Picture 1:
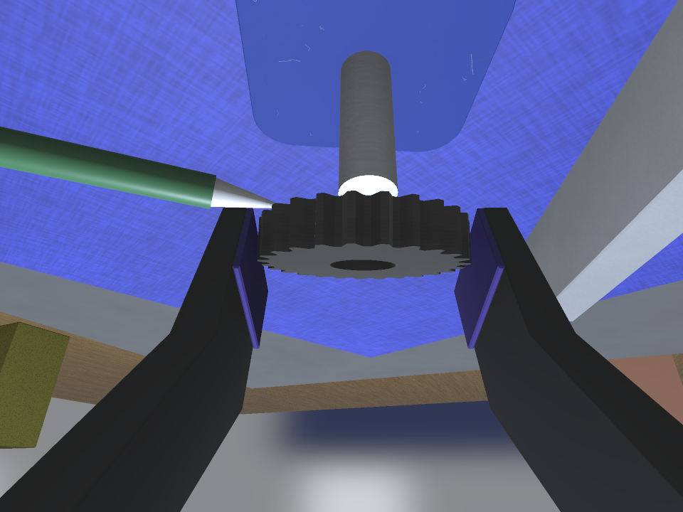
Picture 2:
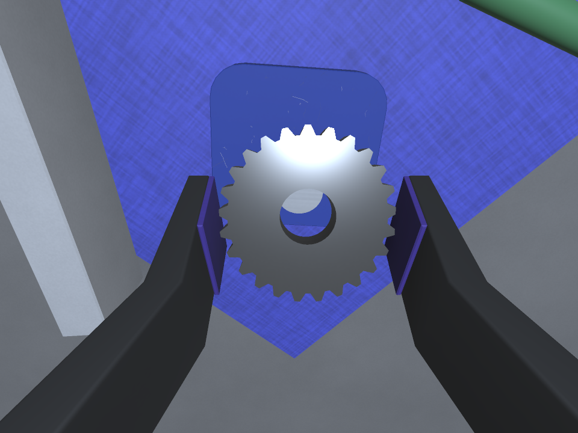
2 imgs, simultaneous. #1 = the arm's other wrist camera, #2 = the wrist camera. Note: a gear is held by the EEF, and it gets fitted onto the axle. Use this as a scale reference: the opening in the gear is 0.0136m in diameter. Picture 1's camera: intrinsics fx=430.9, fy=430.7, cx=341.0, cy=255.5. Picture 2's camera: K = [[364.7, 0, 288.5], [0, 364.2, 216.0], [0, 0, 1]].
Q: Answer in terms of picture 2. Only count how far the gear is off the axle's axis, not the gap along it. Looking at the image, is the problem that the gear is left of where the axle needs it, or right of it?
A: It's right of it.

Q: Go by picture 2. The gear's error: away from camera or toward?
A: Away from the camera.

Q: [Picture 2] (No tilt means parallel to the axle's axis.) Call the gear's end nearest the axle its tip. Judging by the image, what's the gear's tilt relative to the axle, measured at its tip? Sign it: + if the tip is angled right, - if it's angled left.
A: -2°

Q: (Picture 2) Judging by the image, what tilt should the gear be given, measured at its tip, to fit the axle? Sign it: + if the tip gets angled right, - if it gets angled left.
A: 2°

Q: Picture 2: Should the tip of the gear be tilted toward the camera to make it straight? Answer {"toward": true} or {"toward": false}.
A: {"toward": true}

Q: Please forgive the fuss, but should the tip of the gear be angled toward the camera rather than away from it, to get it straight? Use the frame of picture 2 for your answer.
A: Yes
